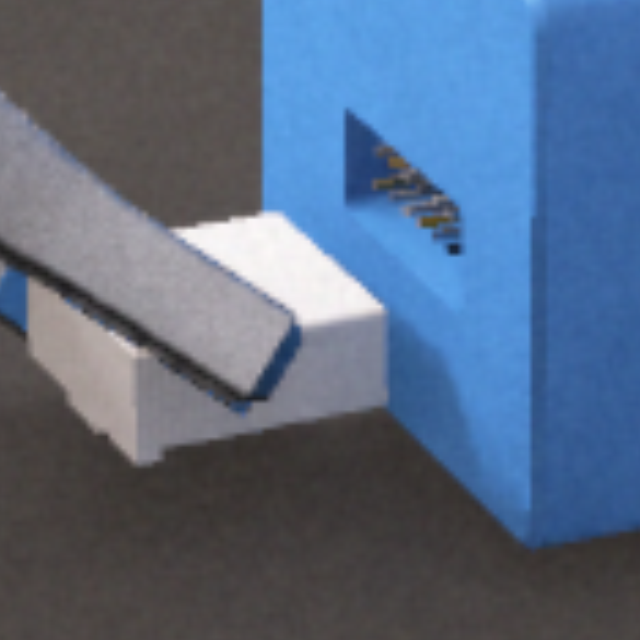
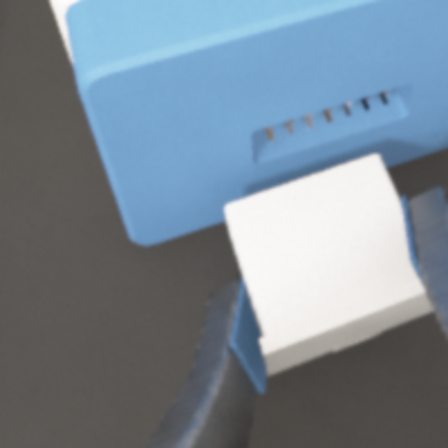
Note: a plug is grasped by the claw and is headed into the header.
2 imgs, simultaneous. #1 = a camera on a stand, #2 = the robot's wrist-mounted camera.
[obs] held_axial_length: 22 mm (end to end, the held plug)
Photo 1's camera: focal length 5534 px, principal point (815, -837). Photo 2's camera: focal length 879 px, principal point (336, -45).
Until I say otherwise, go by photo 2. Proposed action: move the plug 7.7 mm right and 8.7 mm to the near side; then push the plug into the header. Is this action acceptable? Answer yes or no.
Yes. It's already straight, so go ahead.
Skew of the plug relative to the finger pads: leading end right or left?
Left
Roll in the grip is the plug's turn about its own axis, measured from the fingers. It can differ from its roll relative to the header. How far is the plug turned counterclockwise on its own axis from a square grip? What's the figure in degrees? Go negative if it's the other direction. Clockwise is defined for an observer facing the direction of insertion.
-22
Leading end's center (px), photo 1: (333, 306)
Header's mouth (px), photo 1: (401, 209)
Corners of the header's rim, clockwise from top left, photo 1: (345, 105), (462, 209), (461, 317), (344, 209)
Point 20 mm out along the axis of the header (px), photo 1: (165, 248)
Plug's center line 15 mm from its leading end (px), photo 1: (158, 339)
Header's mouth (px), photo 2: (333, 123)
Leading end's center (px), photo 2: (303, 190)
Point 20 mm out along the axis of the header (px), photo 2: (386, 248)
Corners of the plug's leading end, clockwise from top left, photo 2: (223, 204), (378, 151), (376, 178), (228, 229)
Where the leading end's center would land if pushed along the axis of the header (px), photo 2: (295, 170)
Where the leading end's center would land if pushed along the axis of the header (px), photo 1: (373, 299)
